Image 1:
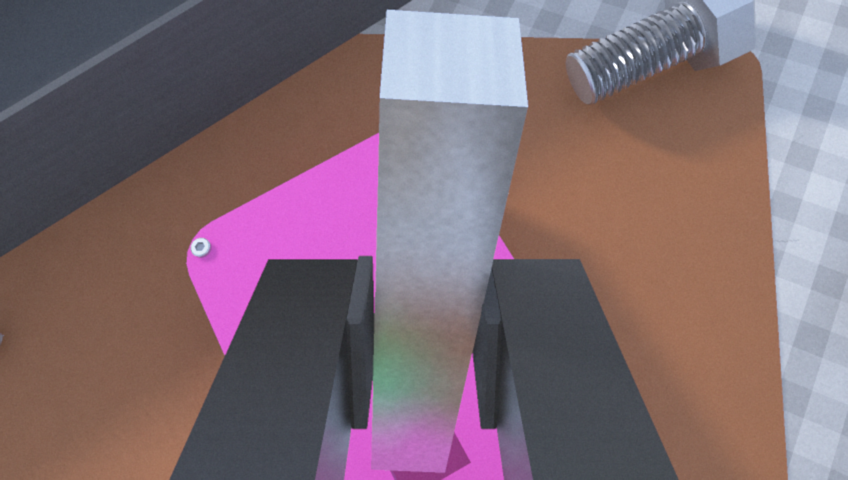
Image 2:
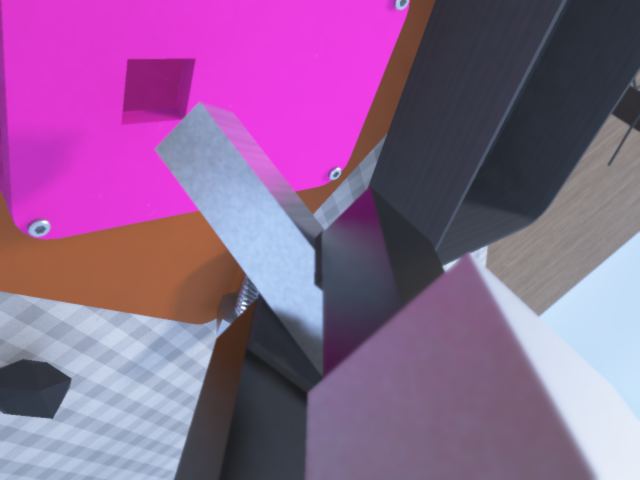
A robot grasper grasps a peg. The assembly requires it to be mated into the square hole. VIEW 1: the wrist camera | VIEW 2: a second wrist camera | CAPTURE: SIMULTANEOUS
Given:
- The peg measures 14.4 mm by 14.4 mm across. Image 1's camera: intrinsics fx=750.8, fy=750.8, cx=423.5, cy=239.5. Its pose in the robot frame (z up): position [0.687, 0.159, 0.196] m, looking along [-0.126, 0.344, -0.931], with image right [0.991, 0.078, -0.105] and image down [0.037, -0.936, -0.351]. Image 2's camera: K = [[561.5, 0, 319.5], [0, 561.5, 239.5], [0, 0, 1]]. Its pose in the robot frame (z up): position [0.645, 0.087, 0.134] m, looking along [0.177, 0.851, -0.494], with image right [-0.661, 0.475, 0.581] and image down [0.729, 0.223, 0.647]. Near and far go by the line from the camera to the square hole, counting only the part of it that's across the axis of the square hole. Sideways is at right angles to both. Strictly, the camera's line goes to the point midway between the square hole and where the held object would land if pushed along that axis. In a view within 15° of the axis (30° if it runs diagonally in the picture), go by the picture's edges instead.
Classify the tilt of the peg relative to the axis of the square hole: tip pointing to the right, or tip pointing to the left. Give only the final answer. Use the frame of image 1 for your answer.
left
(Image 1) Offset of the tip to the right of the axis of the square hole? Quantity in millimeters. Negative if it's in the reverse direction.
-0.4
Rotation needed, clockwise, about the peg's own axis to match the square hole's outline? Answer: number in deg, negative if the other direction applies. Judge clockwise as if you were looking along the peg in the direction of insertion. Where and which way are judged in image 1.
-29
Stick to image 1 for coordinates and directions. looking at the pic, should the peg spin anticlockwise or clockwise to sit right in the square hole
anticlockwise
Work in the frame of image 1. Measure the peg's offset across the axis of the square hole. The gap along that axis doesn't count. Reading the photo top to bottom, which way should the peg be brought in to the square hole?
Toward the bottom
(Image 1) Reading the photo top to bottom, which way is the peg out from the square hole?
Toward the top
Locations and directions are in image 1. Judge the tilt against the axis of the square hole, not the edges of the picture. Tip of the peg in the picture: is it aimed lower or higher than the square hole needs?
lower
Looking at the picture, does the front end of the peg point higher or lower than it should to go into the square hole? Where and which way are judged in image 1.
lower
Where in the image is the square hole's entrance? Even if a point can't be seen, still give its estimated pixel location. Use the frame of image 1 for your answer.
x=420, y=447
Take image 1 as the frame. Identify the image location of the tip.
x=409, y=436
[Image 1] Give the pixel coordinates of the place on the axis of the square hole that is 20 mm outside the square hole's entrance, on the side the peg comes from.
x=409, y=437
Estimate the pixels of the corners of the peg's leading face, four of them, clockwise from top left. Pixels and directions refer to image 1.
x=375, y=401, x=444, y=404, x=444, y=472, x=371, y=469
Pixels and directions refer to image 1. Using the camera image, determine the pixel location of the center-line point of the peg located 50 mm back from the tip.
x=425, y=296
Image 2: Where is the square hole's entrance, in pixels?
x=158, y=91
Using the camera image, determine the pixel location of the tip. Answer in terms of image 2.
x=195, y=130
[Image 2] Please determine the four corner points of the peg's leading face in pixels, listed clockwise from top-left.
x=199, y=101, x=233, y=112, x=191, y=155, x=154, y=149
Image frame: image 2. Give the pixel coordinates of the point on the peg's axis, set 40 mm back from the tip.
x=304, y=274
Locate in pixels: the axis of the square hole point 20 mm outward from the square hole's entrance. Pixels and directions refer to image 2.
x=199, y=139
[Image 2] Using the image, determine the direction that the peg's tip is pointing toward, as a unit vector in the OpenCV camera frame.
[-0.60, -0.78, 0.17]
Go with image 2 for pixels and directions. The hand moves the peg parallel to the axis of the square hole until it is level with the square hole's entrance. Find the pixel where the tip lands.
x=161, y=91
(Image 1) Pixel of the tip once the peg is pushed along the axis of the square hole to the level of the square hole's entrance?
x=418, y=444
